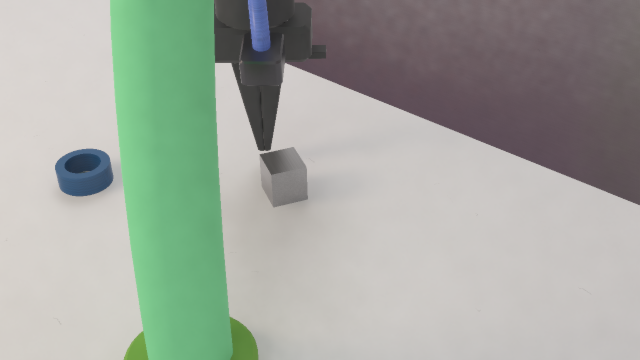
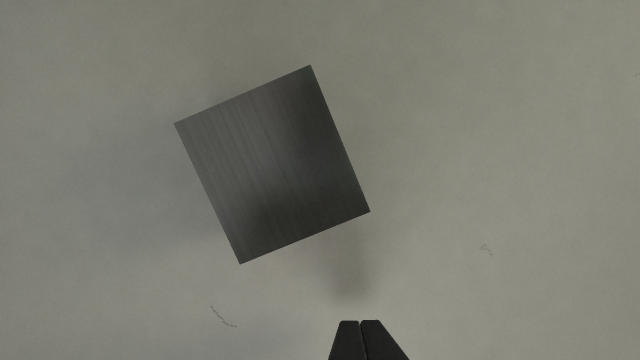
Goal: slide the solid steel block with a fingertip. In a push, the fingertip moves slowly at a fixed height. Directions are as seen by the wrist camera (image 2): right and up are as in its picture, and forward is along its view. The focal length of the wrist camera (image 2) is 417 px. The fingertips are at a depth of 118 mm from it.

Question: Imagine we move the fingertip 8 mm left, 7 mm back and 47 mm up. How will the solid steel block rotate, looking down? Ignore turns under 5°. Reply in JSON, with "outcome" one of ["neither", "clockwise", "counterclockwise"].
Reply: {"outcome": "counterclockwise"}

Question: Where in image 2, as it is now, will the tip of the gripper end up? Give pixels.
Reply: [333, 171]

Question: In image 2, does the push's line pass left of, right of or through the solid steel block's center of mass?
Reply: Right of it
